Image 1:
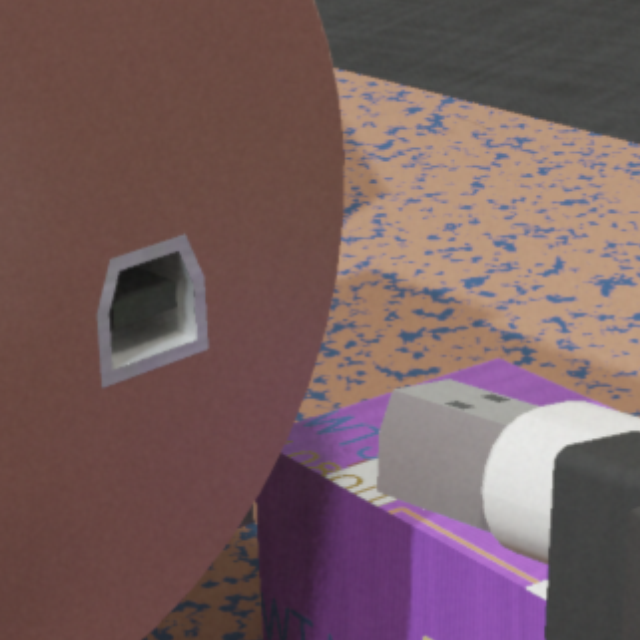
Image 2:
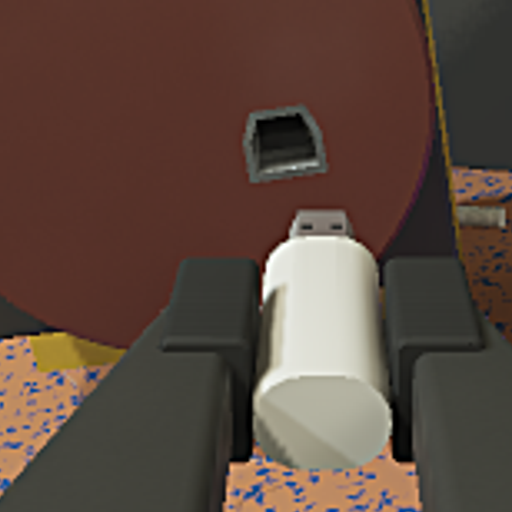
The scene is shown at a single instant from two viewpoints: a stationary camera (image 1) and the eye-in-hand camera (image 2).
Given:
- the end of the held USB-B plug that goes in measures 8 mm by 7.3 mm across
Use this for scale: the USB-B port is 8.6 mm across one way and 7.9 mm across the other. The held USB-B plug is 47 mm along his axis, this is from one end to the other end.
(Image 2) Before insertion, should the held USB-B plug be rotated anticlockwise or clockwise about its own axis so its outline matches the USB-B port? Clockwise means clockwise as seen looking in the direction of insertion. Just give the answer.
Anticlockwise
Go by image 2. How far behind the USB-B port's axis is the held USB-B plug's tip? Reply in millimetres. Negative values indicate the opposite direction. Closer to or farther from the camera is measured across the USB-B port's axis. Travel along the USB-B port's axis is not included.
+3.7
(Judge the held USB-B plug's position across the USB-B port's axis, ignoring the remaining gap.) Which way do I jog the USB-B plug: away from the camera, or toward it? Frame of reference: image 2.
toward
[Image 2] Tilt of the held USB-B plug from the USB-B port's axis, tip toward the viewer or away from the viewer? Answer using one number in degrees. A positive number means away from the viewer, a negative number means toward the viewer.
+3
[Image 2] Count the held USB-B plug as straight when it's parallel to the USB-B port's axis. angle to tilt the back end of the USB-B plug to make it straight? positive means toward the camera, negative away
-3°
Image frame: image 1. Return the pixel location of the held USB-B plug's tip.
[416, 433]
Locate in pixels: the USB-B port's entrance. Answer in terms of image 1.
[151, 307]
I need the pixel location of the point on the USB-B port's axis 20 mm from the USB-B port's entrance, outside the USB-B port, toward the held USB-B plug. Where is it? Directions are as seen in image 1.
[331, 377]
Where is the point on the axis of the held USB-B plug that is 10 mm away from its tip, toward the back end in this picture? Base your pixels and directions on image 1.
[521, 467]
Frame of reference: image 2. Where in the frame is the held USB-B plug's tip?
[321, 239]
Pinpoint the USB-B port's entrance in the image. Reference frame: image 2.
[283, 143]
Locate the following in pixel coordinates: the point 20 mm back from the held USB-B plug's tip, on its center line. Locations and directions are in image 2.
[321, 304]
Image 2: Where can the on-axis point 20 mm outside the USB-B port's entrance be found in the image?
[280, 198]
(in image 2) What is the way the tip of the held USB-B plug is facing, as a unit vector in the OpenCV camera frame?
[-0.03, -0.23, 0.97]
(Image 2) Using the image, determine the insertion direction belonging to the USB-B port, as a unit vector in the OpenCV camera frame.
[-0.03, -0.29, 0.96]
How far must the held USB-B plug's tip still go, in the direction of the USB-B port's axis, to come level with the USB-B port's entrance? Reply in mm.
23.9 mm
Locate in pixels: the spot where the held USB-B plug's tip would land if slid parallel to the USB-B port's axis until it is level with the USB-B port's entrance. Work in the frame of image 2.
[319, 168]
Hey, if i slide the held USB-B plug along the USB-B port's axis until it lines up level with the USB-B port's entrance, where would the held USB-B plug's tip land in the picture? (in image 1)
[197, 345]
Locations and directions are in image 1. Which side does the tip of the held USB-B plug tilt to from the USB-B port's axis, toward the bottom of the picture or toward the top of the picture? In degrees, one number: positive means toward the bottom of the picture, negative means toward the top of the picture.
+3
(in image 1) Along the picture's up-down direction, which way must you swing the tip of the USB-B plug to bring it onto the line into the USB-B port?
Upward
